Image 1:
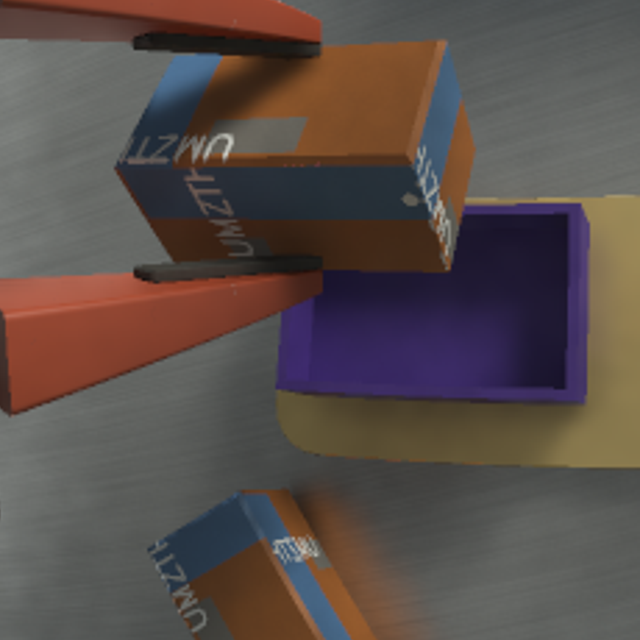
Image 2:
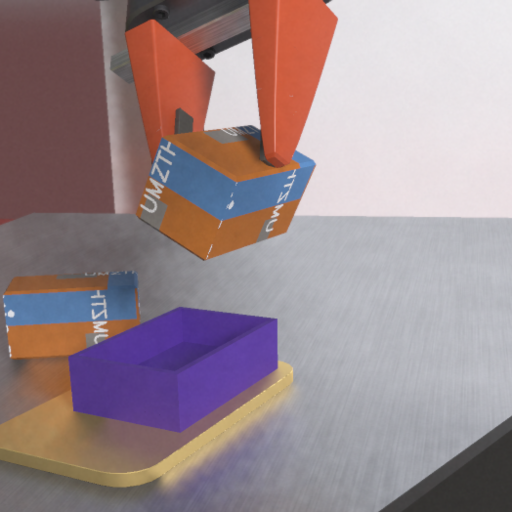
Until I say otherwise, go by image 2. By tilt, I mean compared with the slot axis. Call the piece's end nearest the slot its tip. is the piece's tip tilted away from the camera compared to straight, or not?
yes
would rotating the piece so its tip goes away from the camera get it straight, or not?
no
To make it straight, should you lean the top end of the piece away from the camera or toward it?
away
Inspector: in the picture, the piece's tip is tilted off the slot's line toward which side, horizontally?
Left
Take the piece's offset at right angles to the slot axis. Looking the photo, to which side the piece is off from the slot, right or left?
Right
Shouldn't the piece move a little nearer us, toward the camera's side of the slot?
Yes
